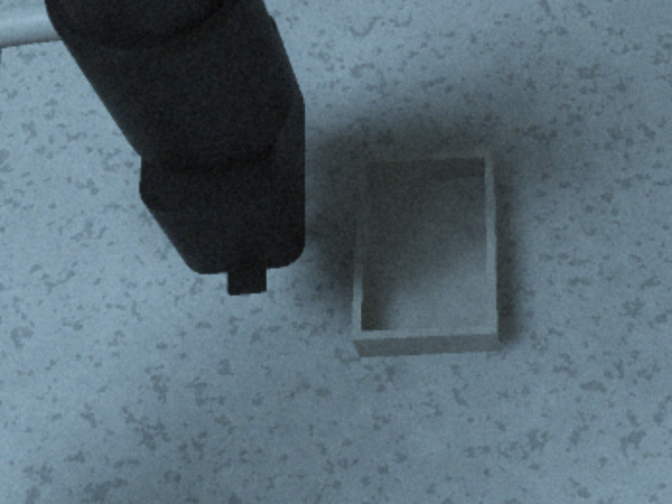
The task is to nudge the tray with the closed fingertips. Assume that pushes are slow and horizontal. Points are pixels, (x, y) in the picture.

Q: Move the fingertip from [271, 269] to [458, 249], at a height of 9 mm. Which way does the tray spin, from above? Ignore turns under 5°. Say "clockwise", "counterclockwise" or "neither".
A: neither
